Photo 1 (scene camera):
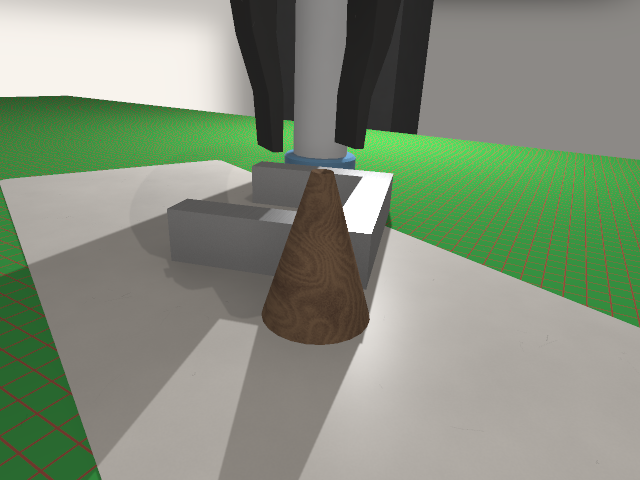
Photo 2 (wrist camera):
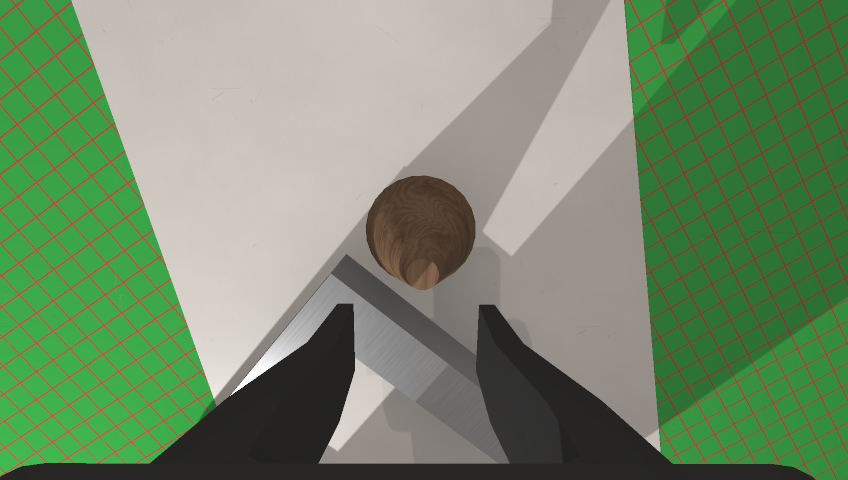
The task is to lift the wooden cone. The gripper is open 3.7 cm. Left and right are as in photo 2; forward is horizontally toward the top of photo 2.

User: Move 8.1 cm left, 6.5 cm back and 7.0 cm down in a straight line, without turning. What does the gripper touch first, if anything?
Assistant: The U-shaped solid steel part
